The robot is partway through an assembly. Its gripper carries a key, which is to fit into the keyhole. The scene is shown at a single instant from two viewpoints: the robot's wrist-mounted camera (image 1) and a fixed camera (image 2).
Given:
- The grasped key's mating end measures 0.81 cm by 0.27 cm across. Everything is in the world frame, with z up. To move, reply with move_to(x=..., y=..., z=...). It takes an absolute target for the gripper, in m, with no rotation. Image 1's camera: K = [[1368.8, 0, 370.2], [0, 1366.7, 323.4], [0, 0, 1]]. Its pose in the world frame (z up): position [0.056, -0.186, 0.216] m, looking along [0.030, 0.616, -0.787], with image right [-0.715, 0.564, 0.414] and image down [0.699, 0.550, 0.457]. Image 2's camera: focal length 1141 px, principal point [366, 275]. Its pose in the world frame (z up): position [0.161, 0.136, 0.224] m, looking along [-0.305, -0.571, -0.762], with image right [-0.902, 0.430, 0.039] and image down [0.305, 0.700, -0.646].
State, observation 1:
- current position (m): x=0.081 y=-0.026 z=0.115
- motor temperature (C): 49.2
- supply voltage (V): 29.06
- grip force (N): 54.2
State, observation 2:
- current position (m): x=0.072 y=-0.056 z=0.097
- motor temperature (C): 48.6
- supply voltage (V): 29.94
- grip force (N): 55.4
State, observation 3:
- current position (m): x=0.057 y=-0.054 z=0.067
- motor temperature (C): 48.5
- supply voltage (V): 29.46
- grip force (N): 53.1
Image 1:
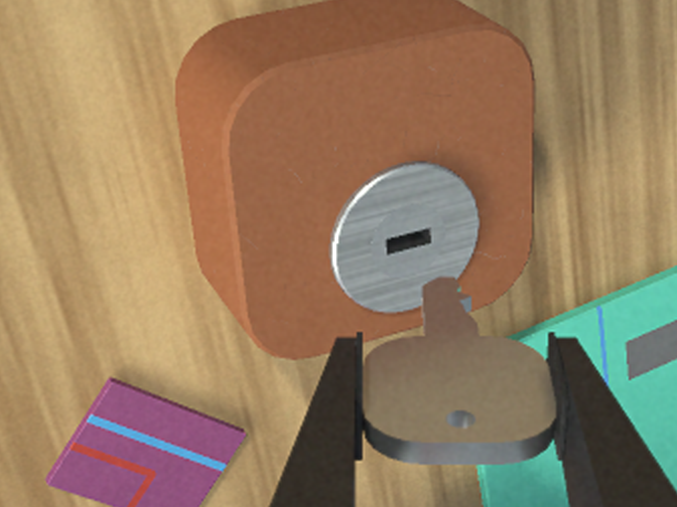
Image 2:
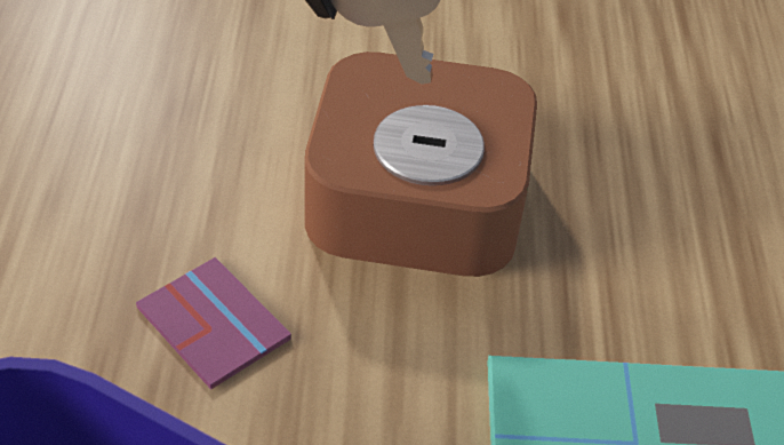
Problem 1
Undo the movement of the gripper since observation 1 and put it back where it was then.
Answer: move_to(x=0.081, y=-0.026, z=0.115)

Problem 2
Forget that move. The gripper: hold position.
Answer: move_to(x=0.057, y=-0.054, z=0.067)

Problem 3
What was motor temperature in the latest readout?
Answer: 48.5 C
